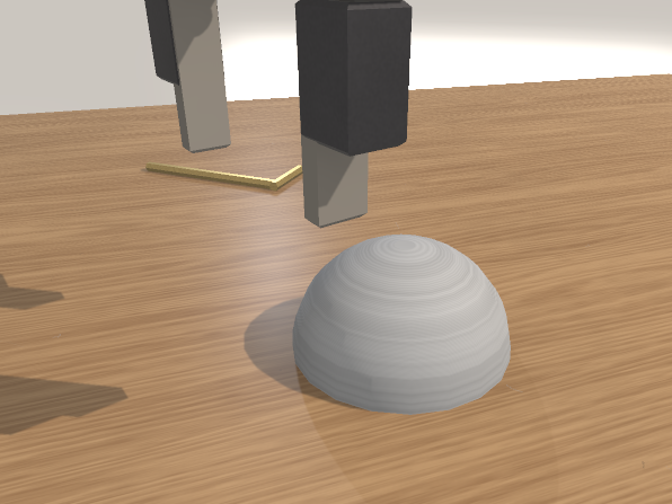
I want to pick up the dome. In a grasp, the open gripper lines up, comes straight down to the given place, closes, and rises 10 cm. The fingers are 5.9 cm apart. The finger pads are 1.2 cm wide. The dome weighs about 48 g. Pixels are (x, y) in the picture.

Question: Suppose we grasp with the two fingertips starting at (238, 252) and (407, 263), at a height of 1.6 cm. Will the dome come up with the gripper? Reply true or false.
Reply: false
